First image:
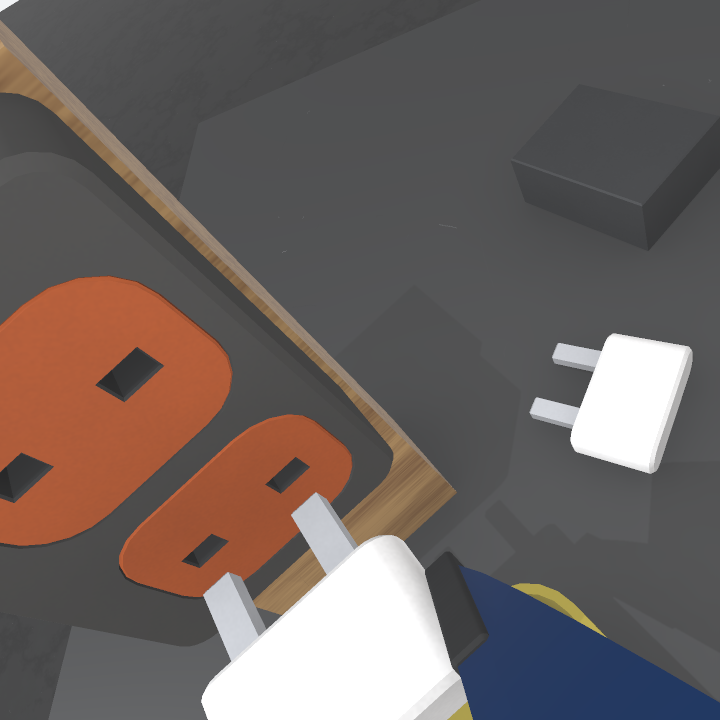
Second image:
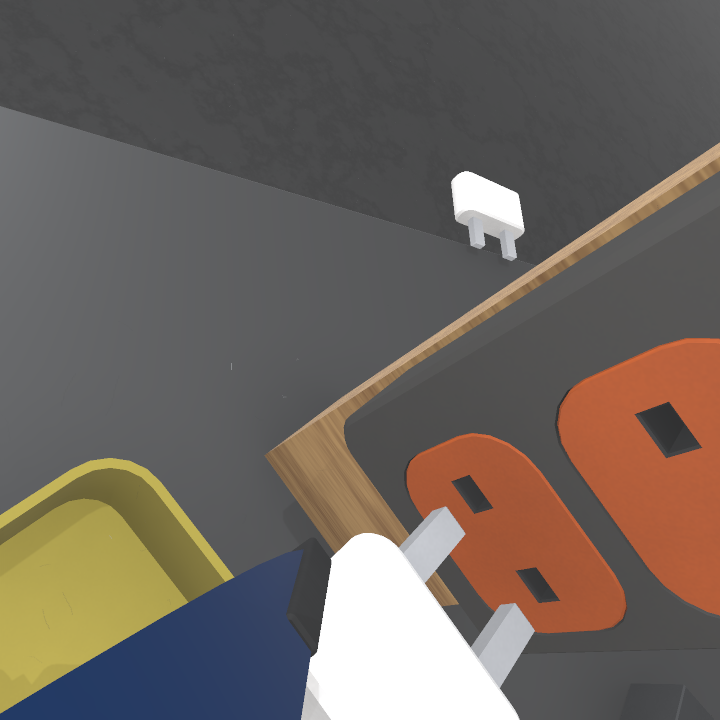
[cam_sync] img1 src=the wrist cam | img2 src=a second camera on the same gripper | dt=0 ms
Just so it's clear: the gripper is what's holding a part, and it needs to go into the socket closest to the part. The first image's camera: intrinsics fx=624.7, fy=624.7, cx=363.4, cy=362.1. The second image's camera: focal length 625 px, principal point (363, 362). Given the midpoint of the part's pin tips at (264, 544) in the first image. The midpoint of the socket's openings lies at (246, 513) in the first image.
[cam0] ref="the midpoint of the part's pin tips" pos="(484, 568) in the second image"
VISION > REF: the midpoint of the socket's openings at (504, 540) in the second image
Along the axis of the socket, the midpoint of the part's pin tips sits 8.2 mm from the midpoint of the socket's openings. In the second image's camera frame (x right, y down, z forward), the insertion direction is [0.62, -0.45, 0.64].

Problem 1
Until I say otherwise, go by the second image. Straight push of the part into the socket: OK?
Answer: Yes. It's lined up and straight, so push it straight in.
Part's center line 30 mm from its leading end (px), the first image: (342, 688)
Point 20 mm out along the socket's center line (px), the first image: (291, 595)
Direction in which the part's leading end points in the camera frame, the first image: [-0.51, -0.56, 0.65]
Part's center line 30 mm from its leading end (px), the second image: (389, 693)
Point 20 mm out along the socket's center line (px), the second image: (450, 611)
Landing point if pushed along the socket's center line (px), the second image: (505, 540)
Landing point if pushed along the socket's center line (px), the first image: (247, 512)
